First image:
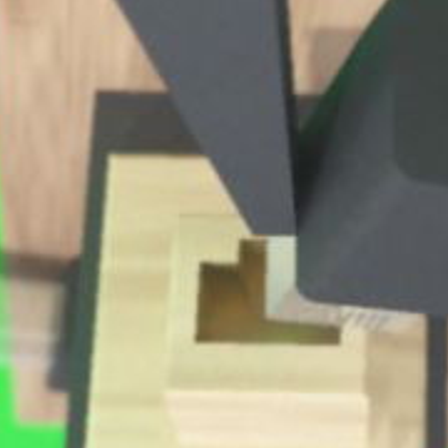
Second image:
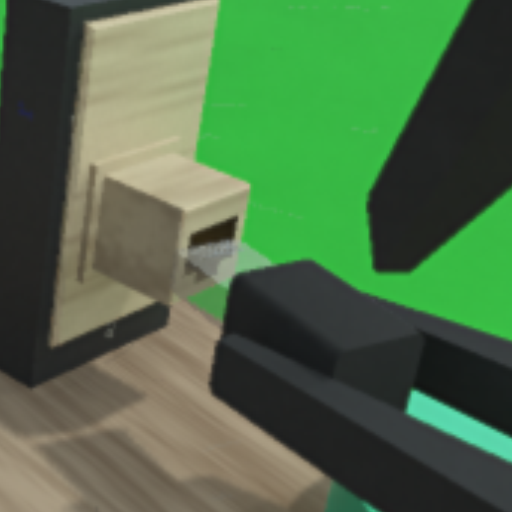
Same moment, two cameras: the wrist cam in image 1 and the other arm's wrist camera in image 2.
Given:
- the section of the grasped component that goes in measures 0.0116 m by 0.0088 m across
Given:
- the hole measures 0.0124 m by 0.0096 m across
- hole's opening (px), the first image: (269, 303)
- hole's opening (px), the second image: (211, 245)

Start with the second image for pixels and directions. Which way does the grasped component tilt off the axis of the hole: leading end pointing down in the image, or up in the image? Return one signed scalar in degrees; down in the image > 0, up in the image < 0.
-8
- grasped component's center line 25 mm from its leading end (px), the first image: (434, 170)
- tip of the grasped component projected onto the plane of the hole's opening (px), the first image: (334, 300)
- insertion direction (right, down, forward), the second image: [-0.71, -0.38, 0.59]
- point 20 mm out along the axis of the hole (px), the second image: (320, 294)
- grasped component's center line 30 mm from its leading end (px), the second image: (332, 359)

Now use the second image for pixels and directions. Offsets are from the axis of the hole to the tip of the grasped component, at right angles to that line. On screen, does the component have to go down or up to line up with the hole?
Up

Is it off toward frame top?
No

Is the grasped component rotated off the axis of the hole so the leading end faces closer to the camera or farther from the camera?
farther

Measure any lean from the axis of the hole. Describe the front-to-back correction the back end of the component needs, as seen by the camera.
Leaning away from the camera

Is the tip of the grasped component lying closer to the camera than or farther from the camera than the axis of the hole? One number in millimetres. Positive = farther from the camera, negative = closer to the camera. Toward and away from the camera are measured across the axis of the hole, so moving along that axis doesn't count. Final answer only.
-4.6

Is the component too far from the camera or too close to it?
Too close to the camera, by 4.6 mm.
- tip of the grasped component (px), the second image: (203, 263)
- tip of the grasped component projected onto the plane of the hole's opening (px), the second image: (189, 256)
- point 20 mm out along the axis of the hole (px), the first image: (256, 210)

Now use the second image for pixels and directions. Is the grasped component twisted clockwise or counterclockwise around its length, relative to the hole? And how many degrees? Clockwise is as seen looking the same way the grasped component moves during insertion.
counterclockwise, 1°
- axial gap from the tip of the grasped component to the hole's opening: 2.7 mm
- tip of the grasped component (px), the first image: (333, 288)

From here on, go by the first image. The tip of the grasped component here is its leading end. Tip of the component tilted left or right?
Left

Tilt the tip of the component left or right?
Right
